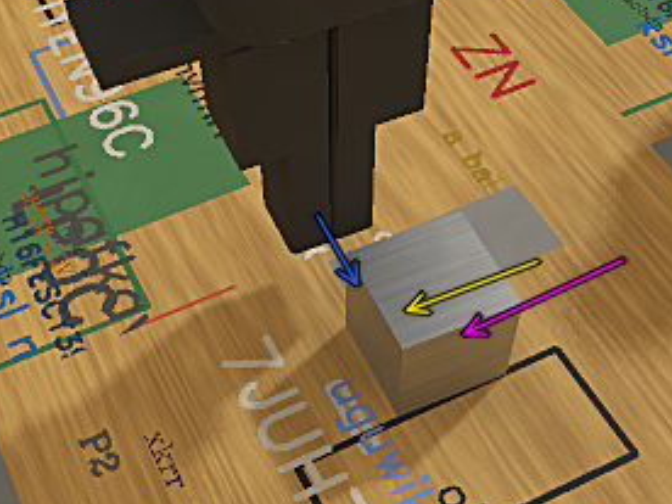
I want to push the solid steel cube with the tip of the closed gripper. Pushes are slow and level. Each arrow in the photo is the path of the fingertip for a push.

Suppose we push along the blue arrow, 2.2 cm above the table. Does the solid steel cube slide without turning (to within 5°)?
No.
